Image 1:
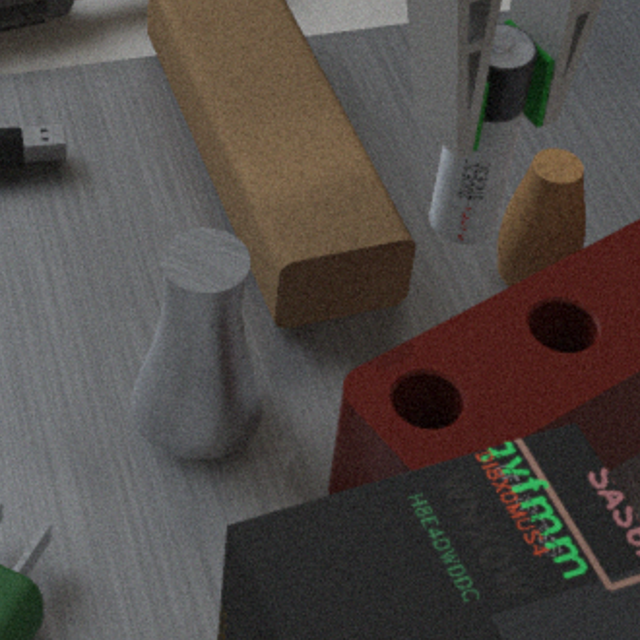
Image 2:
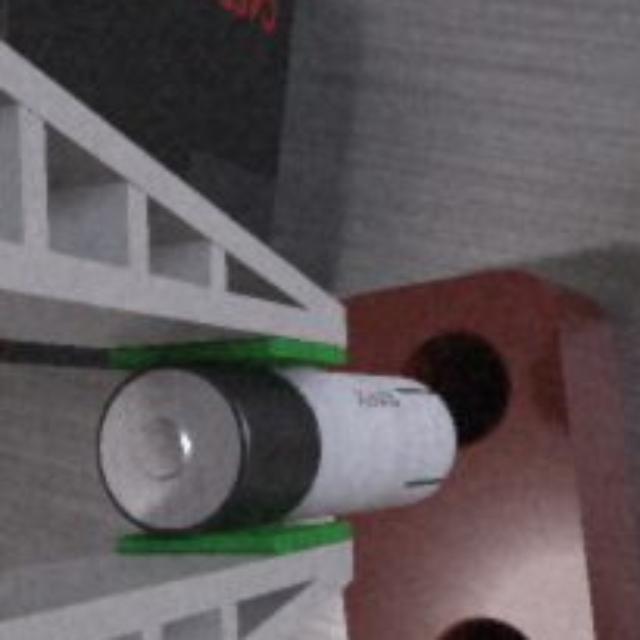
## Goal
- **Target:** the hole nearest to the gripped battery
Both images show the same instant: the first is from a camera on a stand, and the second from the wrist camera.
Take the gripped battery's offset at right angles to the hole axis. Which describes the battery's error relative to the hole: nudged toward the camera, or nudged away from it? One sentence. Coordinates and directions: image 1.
It's nudged away from the camera.

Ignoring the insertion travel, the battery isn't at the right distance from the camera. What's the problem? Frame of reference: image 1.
It's too far from the camera.
